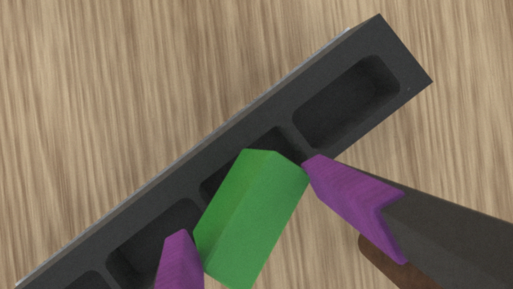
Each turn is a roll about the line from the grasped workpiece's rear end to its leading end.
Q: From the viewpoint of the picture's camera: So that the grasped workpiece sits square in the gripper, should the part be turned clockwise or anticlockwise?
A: clockwise
